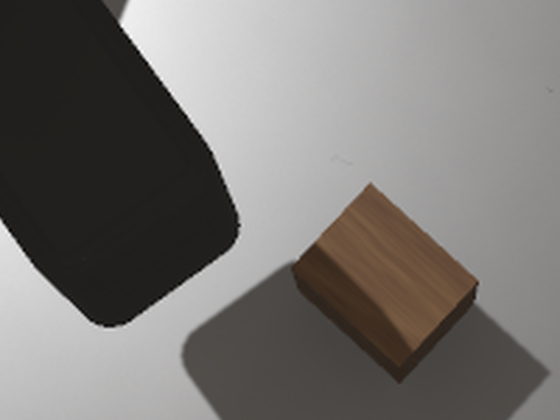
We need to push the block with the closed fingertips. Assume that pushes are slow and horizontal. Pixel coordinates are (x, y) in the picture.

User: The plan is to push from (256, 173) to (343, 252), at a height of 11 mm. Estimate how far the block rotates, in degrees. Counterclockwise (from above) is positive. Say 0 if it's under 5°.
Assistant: 0
